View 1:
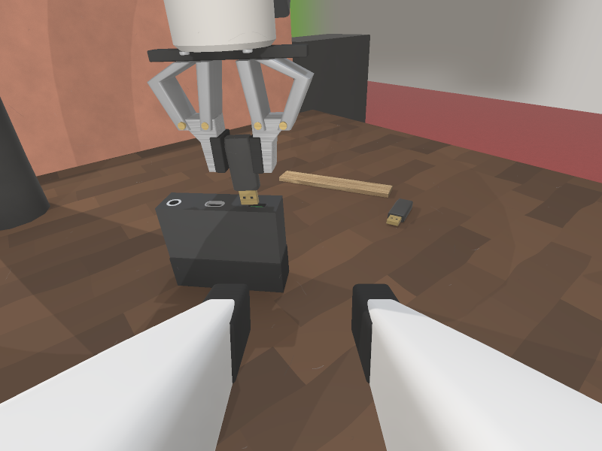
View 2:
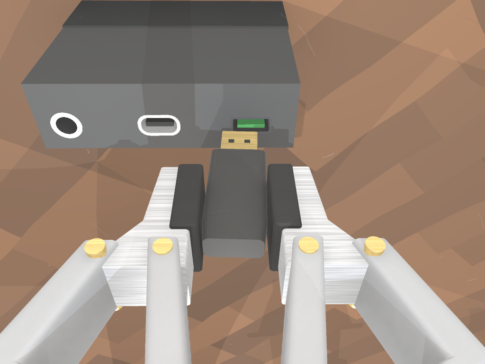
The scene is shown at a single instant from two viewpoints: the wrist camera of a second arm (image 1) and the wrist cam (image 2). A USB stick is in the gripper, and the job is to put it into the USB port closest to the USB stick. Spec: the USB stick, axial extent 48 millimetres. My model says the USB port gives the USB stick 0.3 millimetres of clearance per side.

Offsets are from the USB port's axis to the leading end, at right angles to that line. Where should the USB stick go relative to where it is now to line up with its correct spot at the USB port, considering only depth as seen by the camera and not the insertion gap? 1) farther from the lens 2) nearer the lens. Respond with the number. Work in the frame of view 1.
1

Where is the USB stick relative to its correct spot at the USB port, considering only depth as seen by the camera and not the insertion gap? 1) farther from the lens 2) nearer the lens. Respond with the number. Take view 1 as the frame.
2

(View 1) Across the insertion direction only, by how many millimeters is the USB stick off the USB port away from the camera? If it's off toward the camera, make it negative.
-1 mm

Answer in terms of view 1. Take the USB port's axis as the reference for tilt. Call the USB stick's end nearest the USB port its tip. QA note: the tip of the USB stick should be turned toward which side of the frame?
Left

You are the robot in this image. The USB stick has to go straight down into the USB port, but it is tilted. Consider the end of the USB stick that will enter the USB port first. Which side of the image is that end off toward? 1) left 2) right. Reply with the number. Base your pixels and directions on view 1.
2

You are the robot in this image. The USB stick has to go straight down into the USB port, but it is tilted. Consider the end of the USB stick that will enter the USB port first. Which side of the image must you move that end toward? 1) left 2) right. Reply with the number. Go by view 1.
1

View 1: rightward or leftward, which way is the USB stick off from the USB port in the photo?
leftward

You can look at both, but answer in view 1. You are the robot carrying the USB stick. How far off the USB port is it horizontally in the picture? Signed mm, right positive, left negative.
-5 mm

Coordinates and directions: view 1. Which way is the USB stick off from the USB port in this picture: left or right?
left
